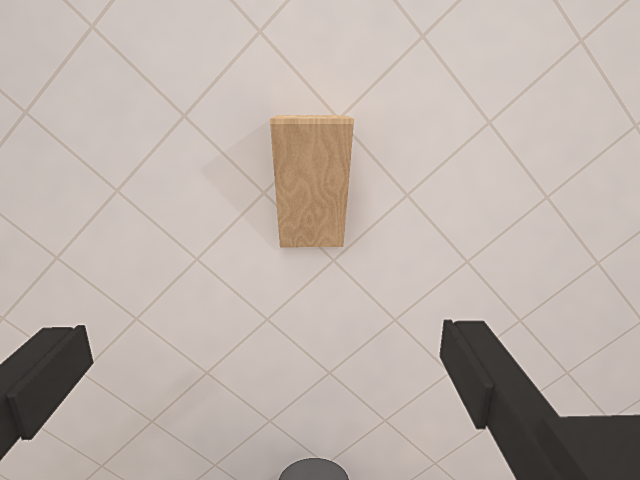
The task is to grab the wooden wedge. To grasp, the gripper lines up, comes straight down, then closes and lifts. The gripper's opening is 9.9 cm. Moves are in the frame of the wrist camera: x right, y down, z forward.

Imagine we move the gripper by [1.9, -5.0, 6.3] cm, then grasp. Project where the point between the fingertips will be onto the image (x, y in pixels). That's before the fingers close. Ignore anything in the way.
[329, 190]

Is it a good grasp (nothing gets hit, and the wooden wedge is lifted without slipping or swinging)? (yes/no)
yes

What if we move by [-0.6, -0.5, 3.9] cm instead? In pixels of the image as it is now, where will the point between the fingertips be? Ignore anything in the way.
[265, 301]

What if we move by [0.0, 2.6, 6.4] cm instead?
[286, 363]

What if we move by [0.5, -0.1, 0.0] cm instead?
[286, 337]

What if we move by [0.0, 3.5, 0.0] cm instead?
[267, 465]

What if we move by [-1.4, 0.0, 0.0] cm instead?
[217, 340]

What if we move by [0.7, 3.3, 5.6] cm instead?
[300, 385]

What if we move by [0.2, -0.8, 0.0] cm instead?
[274, 314]

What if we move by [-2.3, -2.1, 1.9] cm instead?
[205, 261]
